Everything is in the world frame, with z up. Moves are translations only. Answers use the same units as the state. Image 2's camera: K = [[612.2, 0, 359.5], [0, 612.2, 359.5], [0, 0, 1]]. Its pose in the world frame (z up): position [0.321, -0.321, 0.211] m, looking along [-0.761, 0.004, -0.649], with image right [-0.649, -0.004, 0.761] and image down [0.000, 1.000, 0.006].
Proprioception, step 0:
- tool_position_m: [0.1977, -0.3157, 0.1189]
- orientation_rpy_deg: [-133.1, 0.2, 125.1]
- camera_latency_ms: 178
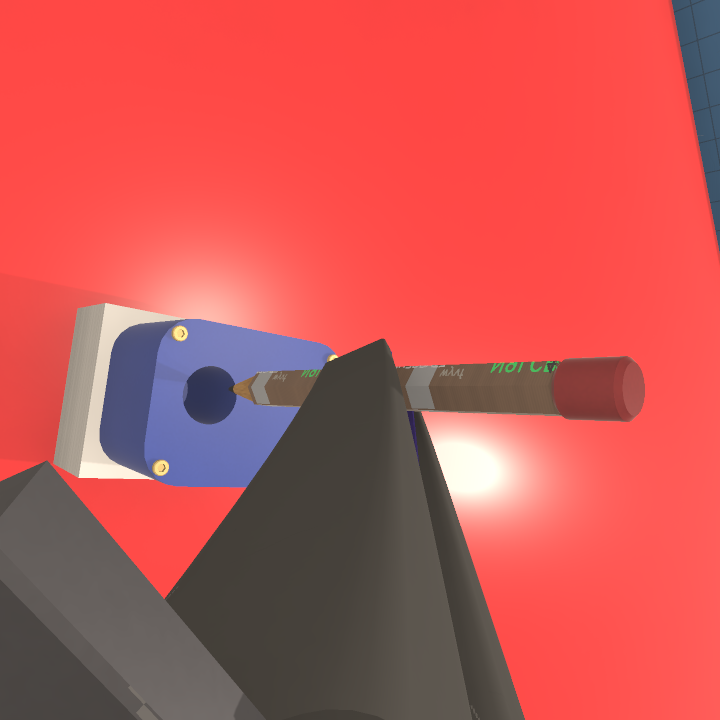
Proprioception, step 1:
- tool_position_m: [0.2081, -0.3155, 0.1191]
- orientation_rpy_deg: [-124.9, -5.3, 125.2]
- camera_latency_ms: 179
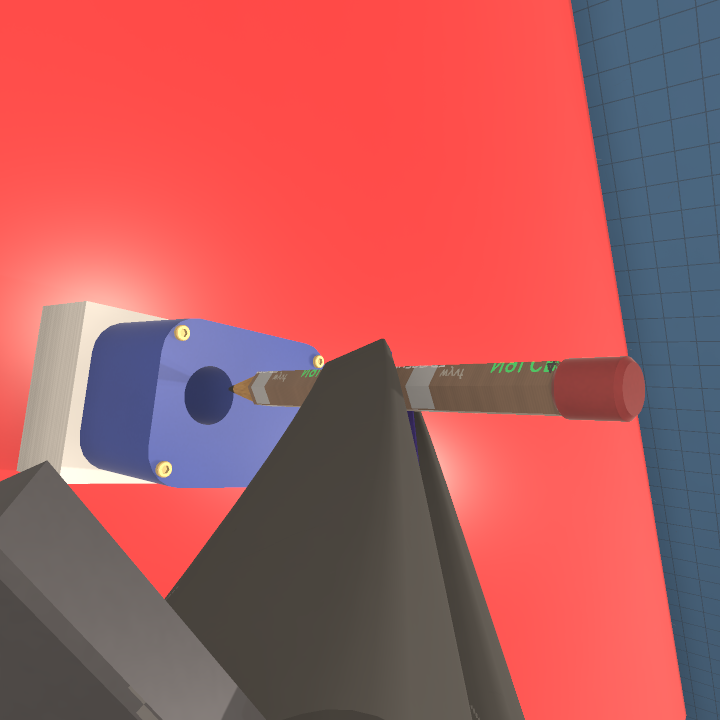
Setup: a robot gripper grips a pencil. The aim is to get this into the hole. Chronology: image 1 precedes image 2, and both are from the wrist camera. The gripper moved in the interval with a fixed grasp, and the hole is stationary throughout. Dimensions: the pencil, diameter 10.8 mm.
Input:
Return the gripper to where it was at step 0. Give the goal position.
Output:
[0.1977, -0.3157, 0.1189]
